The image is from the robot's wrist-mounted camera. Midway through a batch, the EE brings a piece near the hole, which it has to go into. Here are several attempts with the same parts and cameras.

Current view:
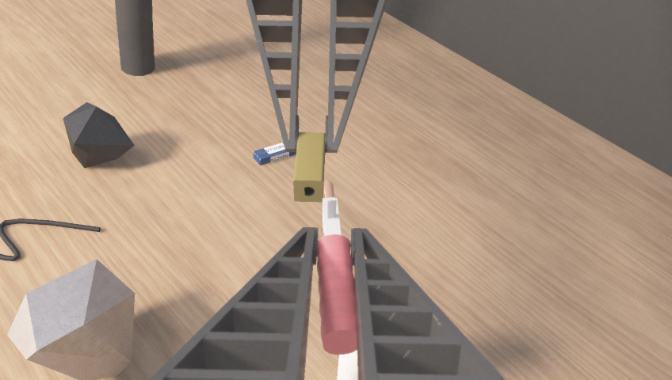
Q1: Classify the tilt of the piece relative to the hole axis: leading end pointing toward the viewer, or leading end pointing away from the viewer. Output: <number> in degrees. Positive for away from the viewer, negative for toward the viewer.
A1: 4
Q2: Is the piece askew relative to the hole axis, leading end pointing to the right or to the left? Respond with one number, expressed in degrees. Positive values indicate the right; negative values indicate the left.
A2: -4
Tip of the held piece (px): (327, 181)
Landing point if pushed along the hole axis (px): (327, 177)
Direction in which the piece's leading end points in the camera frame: [-0.07, -0.63, 0.77]

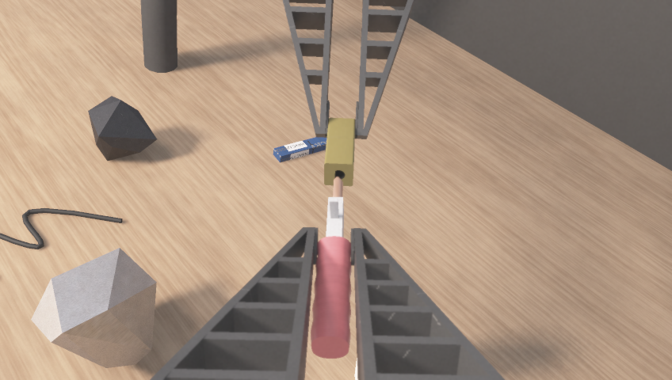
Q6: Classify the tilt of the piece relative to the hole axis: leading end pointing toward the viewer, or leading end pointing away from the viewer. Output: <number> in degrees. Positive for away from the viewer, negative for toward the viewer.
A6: 0
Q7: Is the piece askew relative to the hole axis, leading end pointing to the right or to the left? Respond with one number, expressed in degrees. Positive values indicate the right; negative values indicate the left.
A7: -1
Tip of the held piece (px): (337, 178)
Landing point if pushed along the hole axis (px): (338, 166)
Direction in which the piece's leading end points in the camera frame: [0.03, -0.67, 0.74]

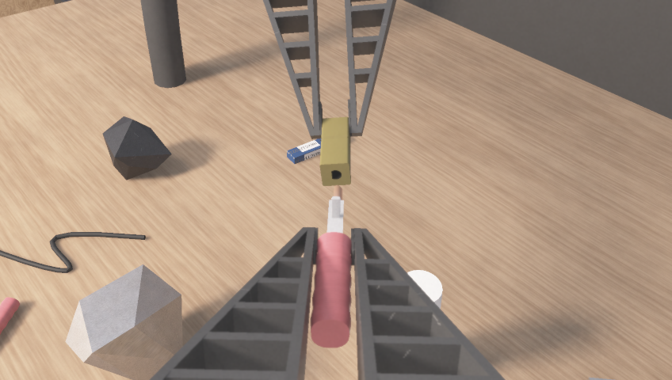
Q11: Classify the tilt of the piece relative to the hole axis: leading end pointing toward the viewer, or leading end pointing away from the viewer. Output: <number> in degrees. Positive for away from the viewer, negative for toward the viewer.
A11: 9
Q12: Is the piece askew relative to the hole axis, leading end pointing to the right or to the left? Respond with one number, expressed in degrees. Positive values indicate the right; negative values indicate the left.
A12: 1
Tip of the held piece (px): (337, 186)
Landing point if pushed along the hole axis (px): (337, 172)
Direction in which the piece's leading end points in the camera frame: [0.03, -0.56, 0.83]

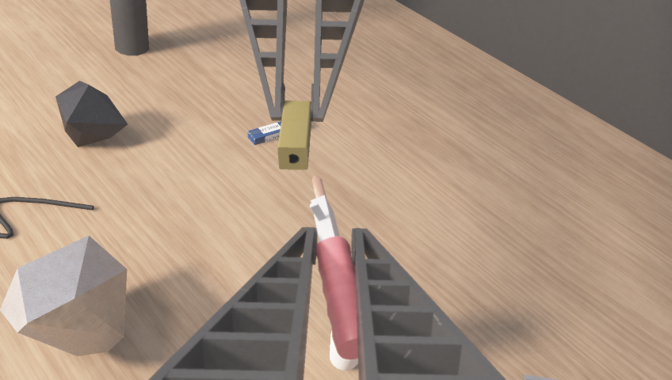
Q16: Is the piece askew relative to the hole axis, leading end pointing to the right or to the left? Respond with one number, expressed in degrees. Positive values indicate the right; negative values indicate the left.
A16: -12
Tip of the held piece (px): (315, 176)
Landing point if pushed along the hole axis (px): (316, 158)
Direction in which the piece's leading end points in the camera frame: [-0.18, -0.69, 0.70]

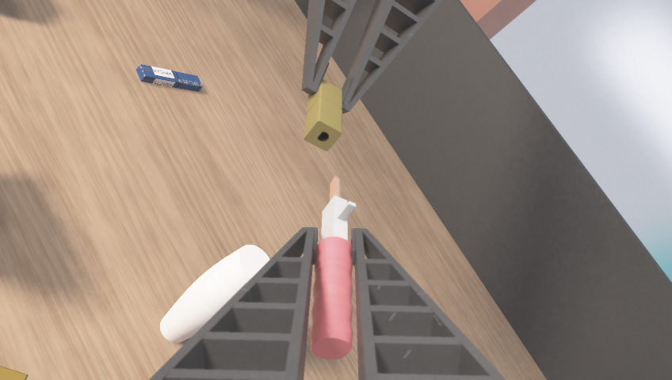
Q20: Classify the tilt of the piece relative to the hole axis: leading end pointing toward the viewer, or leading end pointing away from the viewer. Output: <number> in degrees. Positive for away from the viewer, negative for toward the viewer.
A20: 0
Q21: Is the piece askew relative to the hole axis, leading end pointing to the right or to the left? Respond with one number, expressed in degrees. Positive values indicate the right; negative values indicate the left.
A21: 0
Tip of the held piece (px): (335, 177)
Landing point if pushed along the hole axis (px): (336, 144)
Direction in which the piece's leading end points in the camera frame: [0.01, -0.68, 0.73]
